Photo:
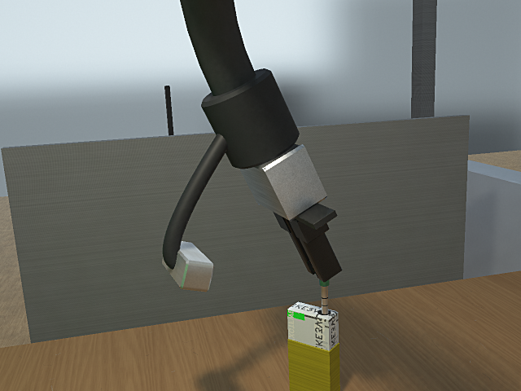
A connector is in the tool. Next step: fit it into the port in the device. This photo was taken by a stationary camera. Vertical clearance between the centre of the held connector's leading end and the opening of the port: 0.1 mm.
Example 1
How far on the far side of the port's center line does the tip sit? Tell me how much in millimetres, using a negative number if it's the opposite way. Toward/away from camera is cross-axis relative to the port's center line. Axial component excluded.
-3.0
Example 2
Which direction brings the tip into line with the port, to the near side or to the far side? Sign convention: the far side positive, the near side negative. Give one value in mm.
+3.0
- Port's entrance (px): (324, 312)
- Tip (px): (325, 313)
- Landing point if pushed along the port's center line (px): (325, 313)
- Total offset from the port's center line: 3.1 mm
